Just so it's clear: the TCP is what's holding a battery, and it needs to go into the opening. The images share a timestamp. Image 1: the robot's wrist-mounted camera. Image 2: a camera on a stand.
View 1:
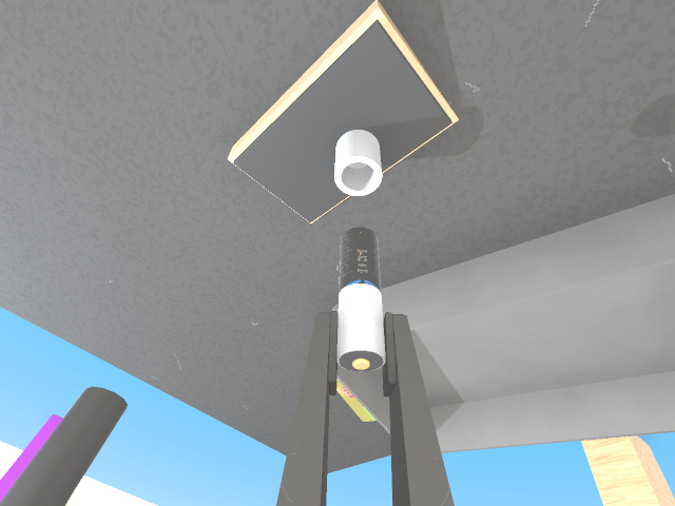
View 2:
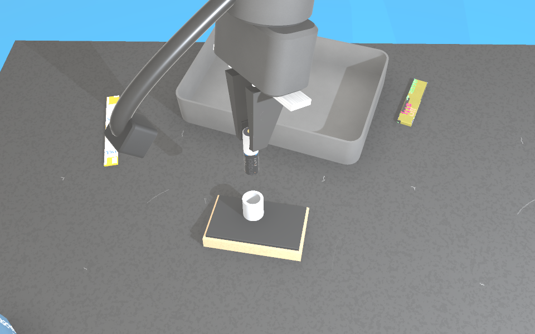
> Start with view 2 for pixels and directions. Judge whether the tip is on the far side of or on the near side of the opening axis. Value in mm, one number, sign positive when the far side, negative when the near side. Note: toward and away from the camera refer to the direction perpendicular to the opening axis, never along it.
0.0
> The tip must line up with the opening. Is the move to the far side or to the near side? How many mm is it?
0.0 mm
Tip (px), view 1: (359, 240)
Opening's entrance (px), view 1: (358, 177)
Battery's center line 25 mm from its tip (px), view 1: (360, 292)
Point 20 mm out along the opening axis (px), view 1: (358, 204)
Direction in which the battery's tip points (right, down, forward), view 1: [0.03, -0.73, 0.68]
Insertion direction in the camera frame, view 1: [0.03, -0.73, 0.68]
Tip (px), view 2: (251, 170)
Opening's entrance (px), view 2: (252, 198)
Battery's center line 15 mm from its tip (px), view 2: (251, 159)
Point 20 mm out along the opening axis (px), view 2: (252, 185)
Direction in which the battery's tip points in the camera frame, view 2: [0.01, 0.71, 0.70]
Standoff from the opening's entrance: 41.0 mm
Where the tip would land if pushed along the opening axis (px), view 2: (252, 198)
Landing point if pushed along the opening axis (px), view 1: (358, 177)
